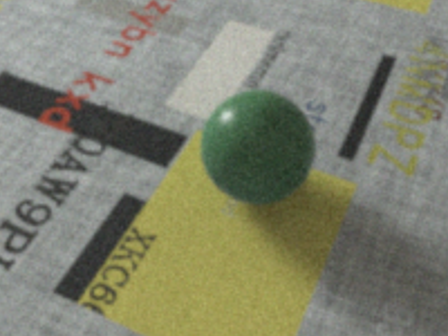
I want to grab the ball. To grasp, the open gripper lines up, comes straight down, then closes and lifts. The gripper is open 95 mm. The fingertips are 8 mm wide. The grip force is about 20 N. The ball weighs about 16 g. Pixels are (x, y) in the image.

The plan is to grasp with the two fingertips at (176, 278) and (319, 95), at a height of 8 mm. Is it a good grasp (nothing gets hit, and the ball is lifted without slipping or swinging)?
Yes.
